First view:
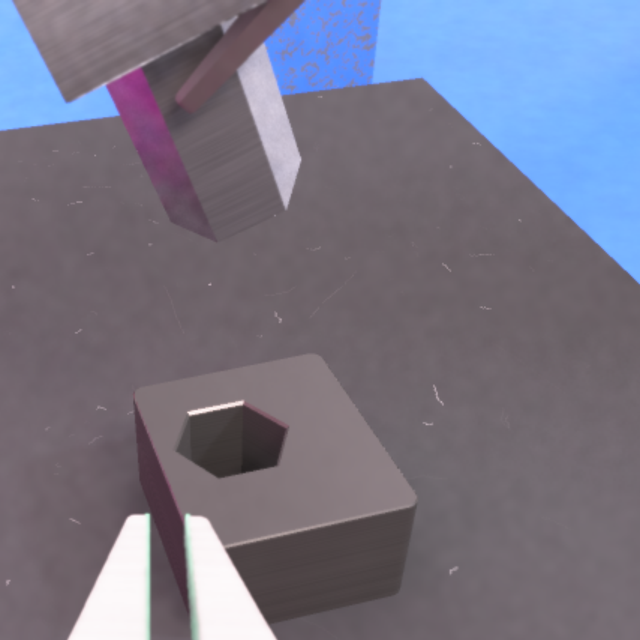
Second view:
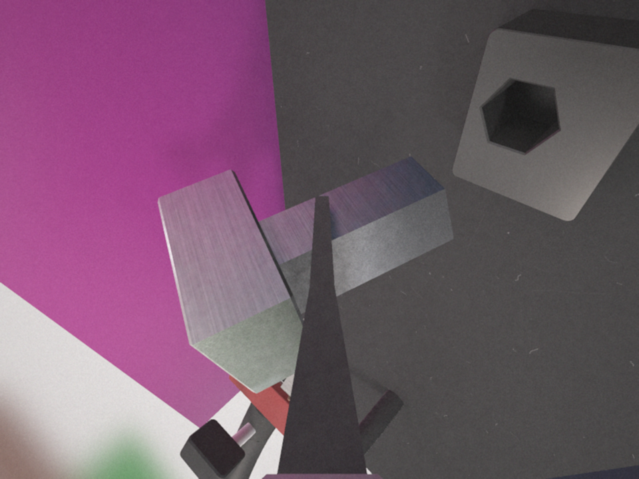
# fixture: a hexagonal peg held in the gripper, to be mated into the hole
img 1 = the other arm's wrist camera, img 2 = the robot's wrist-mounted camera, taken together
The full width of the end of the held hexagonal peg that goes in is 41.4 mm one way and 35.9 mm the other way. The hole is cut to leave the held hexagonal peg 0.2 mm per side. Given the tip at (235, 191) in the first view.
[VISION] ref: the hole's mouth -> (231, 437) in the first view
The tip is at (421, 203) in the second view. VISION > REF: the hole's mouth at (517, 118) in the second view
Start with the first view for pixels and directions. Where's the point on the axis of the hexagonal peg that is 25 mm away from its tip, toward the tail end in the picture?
(207, 122)

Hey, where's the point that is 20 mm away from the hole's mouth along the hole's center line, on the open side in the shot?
(232, 394)

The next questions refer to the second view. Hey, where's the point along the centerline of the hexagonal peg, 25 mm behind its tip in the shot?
(368, 228)

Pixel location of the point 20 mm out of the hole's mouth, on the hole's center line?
(501, 132)

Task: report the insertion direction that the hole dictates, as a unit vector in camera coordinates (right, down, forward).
[0.70, -0.54, 0.47]

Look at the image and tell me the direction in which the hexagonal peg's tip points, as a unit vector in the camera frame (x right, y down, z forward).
[0.90, -0.41, 0.17]

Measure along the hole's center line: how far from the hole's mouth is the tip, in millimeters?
96.0 mm

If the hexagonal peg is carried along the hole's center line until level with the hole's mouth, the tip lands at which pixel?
(517, 118)

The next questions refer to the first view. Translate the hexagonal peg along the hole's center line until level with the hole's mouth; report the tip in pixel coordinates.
(231, 437)

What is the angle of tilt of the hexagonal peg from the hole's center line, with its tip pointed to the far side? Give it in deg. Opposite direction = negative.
13

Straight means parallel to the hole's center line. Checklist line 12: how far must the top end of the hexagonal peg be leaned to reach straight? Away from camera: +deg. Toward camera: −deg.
13°

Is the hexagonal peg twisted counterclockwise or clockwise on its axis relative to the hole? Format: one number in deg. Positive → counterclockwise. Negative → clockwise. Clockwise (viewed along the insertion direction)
-4

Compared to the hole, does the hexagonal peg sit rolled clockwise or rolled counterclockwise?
clockwise

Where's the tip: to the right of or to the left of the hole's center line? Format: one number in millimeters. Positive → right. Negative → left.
0.1

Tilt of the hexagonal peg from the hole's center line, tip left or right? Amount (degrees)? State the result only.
right, 18°

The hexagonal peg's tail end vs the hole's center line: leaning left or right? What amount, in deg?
left, 18°

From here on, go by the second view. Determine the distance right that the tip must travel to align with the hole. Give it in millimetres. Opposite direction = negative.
-0.1
